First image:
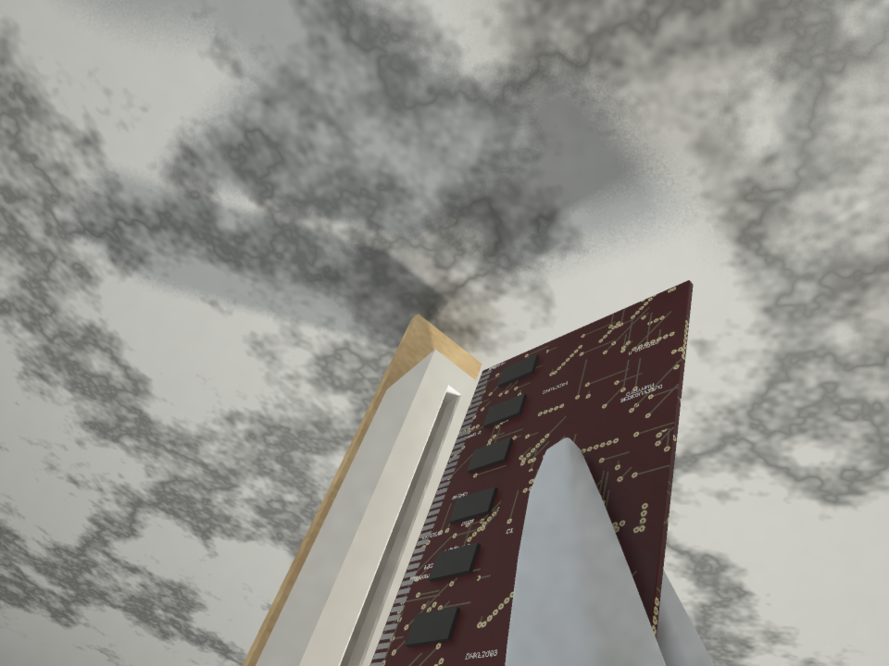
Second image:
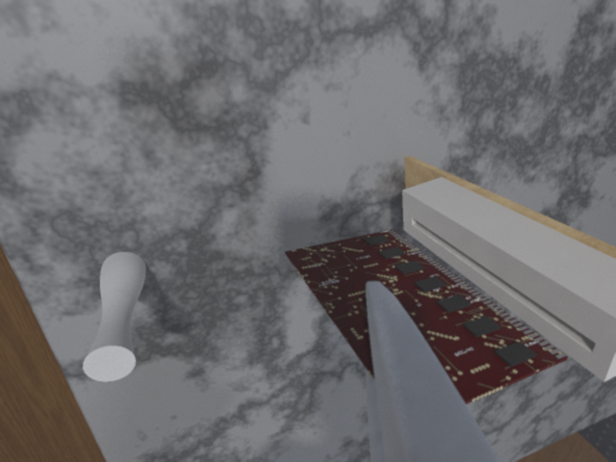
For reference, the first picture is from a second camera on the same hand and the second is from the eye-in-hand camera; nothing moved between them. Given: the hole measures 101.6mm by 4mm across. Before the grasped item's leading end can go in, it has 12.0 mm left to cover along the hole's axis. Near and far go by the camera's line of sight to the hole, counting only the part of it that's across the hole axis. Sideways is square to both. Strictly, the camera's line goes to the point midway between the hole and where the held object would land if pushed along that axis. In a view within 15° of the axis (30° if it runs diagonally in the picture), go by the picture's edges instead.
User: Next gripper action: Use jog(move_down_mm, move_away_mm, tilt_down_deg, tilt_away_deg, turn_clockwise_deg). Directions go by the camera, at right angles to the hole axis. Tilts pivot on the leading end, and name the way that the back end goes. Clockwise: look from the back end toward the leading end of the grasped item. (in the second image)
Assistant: jog(-0.5, 0.4, 5, 9, 0)
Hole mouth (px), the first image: (398, 537)
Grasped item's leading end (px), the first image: (427, 522)
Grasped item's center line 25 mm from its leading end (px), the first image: (510, 498)
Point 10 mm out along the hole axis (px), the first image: (423, 523)
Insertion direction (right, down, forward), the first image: [-0.59, 0.50, 0.63]
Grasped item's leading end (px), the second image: (457, 278)
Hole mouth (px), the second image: (478, 268)
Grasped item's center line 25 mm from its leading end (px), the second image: (410, 291)
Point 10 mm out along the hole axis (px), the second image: (460, 275)
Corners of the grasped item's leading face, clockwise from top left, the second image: (395, 231), (561, 350), (559, 354), (394, 233)
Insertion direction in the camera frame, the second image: [0.92, -0.31, 0.22]
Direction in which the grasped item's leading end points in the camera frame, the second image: [0.92, -0.18, 0.34]
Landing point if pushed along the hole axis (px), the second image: (480, 268)
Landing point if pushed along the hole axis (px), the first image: (398, 539)
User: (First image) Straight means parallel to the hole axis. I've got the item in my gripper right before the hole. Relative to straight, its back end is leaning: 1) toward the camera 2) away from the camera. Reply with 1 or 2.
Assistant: 2
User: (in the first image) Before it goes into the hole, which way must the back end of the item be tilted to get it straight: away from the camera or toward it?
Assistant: The back end must be tilted 3.4° toward the camera.
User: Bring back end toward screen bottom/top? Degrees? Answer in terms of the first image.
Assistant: Toward screen top, 10.0°
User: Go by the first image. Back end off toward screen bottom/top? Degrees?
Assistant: Toward screen bottom, 10.0°
